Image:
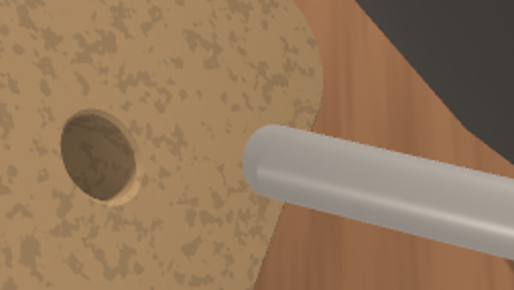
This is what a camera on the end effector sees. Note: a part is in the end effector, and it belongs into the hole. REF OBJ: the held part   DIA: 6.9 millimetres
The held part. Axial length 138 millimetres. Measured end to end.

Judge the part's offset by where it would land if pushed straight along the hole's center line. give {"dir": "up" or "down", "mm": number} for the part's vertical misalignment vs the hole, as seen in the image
{"dir": "down", "mm": 3}
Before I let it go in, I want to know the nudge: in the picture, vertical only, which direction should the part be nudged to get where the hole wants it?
Up
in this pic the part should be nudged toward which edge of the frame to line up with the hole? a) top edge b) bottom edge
a
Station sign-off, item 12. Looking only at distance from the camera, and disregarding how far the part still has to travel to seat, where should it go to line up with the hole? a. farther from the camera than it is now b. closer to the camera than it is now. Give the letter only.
b
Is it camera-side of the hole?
No.
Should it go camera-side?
Yes.
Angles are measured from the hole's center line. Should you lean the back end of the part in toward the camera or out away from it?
away
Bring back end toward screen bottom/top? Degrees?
Toward screen top, 17°
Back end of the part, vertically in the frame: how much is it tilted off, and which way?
17°, down
